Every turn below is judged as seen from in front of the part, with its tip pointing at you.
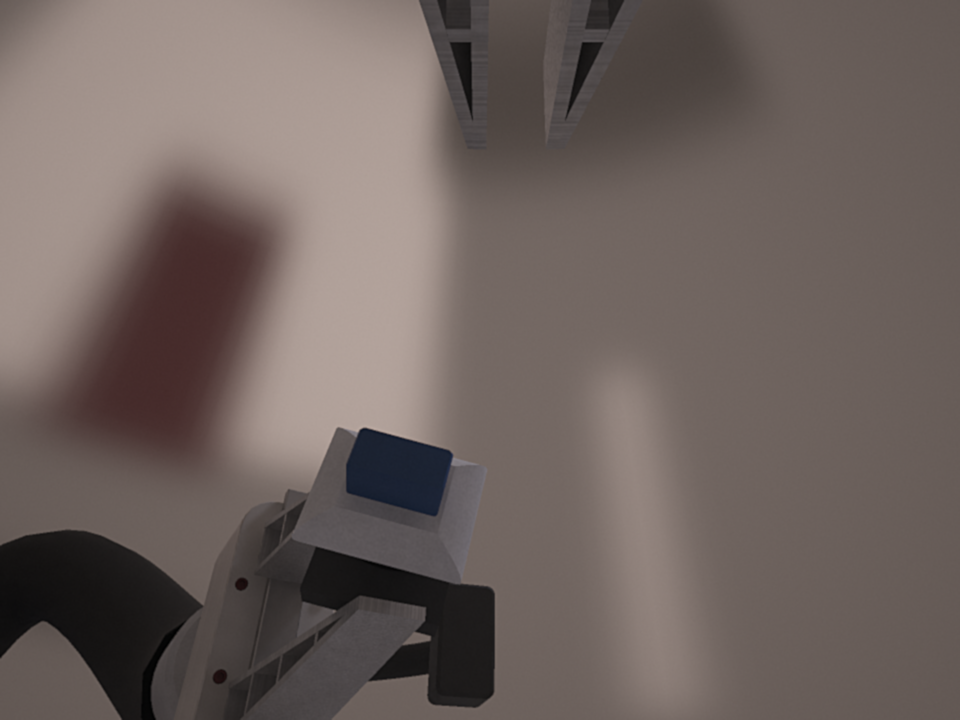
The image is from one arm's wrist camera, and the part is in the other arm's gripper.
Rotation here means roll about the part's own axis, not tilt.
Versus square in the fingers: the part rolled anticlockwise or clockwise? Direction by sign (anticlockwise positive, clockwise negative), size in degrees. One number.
-11.1
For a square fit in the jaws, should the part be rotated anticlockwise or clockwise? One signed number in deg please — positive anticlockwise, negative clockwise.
11.1
